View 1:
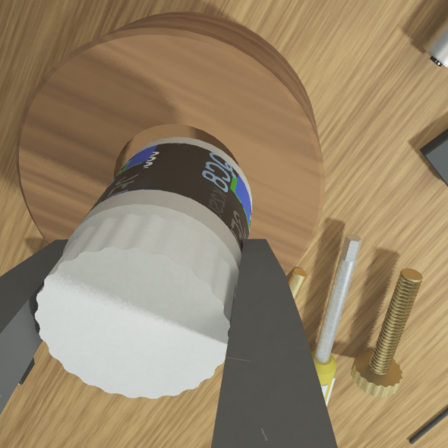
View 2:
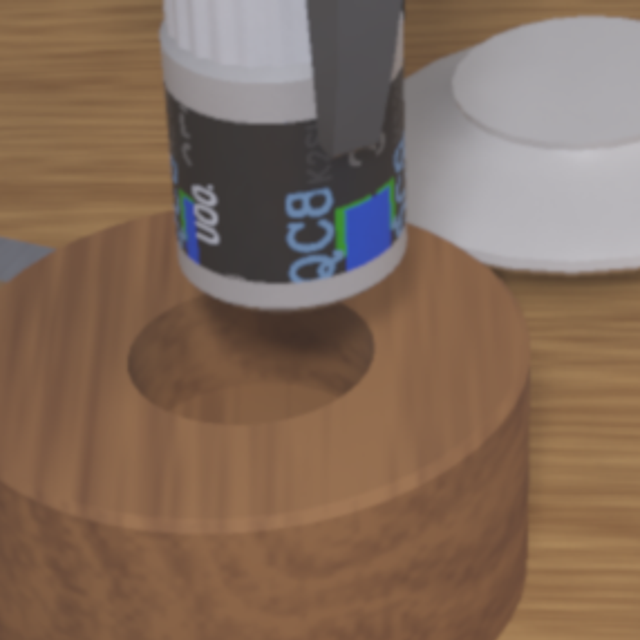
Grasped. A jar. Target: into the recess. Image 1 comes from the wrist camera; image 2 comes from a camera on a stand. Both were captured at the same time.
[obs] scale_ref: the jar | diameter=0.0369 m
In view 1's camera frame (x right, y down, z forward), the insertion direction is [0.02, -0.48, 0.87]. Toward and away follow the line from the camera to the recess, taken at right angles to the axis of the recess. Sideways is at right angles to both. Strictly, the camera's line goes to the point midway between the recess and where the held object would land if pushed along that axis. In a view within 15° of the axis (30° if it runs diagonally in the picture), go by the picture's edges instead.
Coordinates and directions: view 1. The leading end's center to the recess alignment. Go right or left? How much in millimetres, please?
3.1 mm left
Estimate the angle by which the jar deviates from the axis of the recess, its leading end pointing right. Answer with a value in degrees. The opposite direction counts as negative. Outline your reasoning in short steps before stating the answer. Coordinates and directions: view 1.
Leading end at [186, 198]
50 mm back along its center line: [140, 312]
If it were straight, that would be at [140, 312]
The difference has a component of 0.0 px left
At about 5.36 px/mm, that's 0.0 / 5.36 = 0.0 mm
Its tail end leans asin(0.0 / 50) = 0° that way
=> 0
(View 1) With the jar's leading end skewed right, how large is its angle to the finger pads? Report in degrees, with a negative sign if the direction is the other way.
0
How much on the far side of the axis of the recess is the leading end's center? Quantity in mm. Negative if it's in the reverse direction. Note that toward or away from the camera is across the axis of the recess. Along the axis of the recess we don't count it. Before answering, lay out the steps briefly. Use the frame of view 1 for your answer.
View 1: leading end at [186, 198], recess at [179, 187]
View 2: leading end at [292, 256], recess at [250, 353]
Let g be the gap along the axis, d the offset away from view 1's camera, and s the offset to the right in view 1
s ≈ 3.1 mm
In view 1 it looks 2.0 mm out along the axis: 0.45 g + 0.89 d - 0.02 s = 2.0
In view 2 it looks 15.0 mm out along the axis: 0.83 g + 0.03 d - 0.55 s = 15.0
Solving: g = 20.4 mm, d = -8.0 mm
=> -8.0
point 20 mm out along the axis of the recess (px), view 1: [166, 216]
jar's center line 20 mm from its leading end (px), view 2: [286, 146]
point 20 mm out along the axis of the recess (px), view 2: [243, 250]
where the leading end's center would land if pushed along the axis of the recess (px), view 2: [297, 361]
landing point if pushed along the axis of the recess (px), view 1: [197, 170]
